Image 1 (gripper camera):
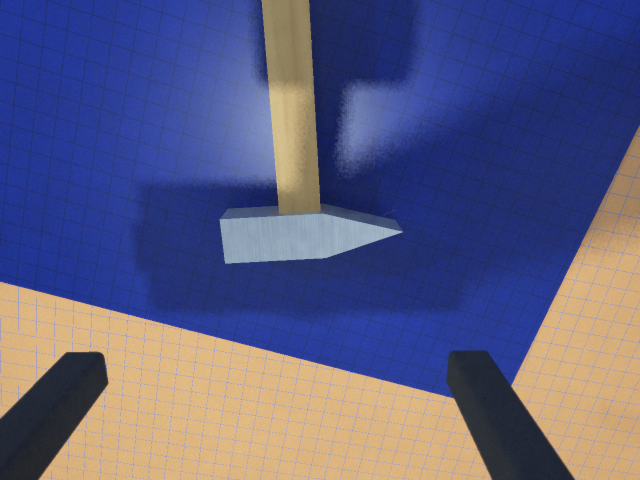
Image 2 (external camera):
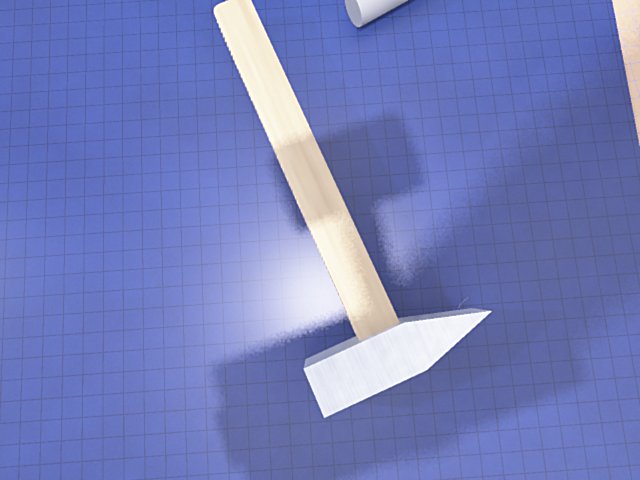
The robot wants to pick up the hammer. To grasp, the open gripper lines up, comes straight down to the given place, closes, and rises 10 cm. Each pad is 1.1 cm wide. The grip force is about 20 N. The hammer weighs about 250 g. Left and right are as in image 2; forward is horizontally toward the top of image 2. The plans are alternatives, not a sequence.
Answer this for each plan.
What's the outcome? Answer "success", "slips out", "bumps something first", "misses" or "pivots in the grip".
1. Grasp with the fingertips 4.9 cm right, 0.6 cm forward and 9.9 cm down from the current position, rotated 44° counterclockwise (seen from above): misses
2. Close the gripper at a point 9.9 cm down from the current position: slips out
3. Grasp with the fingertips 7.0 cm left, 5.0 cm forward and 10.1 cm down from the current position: bumps something first
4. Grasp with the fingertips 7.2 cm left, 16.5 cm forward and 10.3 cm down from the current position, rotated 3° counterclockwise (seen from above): pivots in the grip
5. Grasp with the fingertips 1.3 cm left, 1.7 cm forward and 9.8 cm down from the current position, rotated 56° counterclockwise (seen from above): success
